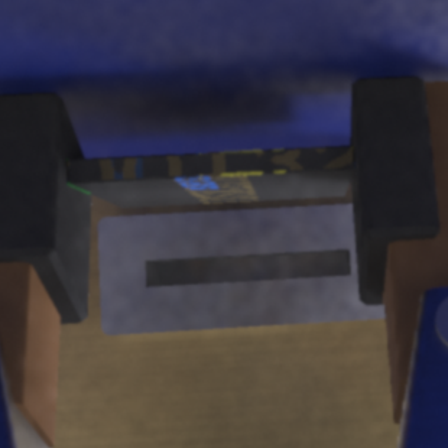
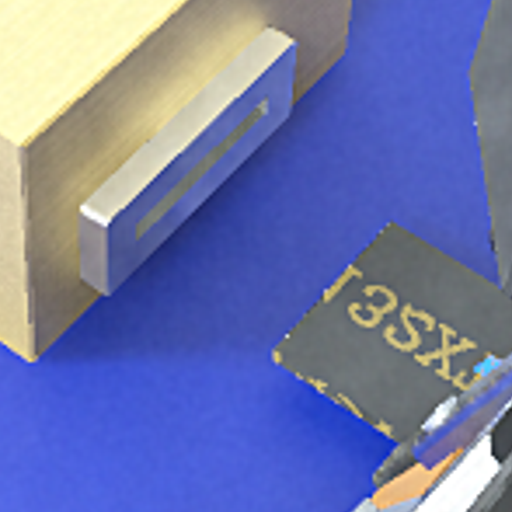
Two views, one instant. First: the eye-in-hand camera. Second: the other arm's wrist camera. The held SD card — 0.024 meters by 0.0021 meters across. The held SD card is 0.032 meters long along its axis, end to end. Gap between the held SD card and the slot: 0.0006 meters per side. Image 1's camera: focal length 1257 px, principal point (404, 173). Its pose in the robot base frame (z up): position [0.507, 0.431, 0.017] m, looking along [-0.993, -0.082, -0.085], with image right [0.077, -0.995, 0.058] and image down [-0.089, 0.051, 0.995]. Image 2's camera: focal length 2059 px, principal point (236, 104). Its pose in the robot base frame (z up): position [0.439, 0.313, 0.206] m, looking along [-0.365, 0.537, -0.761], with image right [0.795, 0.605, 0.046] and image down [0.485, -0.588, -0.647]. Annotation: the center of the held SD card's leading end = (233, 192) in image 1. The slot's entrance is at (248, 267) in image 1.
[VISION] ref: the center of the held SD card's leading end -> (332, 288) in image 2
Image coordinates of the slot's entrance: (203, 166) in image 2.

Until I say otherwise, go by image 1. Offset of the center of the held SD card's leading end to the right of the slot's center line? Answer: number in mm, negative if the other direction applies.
-0.8
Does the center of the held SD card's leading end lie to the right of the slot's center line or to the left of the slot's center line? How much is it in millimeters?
Left, 0.8 mm
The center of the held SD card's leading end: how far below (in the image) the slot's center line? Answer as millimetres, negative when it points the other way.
-7.9
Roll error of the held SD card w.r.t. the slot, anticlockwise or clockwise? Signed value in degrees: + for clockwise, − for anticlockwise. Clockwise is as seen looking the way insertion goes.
0
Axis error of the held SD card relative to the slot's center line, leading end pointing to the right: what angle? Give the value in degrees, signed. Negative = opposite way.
0
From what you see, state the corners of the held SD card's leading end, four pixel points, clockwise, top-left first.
(121, 188), (343, 177), (344, 196), (122, 208)
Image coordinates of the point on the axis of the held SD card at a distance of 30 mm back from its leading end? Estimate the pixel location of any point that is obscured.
(213, 166)
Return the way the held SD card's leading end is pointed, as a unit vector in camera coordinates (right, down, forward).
[-0.08, 0.09, 0.99]
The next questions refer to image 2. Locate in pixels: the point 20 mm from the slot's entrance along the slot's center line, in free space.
(340, 252)
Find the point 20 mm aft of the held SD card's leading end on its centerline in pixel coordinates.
(473, 378)
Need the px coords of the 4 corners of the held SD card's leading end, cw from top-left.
(390, 220), (388, 230), (271, 359), (272, 349)
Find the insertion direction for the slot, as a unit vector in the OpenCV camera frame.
[-0.80, -0.48, 0.36]
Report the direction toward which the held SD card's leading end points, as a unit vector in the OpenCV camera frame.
[-0.80, -0.48, 0.36]
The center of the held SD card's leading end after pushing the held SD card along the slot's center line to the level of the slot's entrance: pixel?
(203, 205)
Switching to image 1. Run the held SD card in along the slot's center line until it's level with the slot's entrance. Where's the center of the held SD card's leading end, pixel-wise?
(242, 204)
